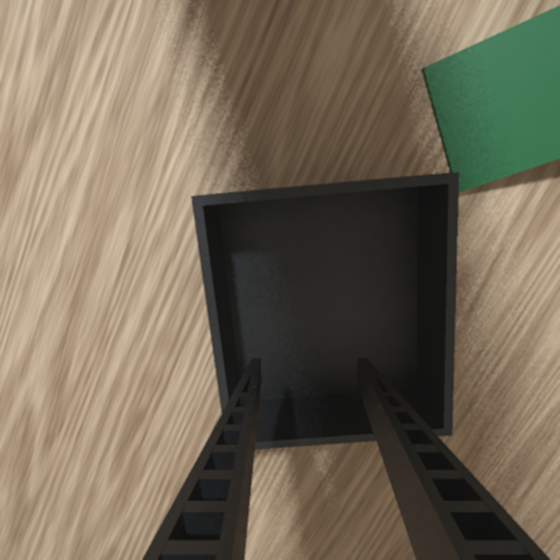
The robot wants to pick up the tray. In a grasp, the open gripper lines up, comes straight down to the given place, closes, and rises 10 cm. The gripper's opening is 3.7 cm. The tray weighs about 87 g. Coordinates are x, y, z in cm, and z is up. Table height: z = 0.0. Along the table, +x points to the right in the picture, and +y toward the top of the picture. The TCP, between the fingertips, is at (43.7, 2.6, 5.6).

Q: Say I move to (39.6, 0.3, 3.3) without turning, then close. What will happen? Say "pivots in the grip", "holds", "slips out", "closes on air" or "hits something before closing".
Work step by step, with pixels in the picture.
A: Open fingertips: (175, 392) and (256, 391)
Their height above the table: 3.3 cm
Way in: clear.
The fingers overlap it by 0.6 cm from their tips.
Width at the pads: 0.3 cm
Once gripped, the pads press on it head-on.
Weight: about 87 g
Center of mass: (325, 307), 5.9 cm horizontally from the middle of where it's gripped
The pads can hold that.
Answer: holds
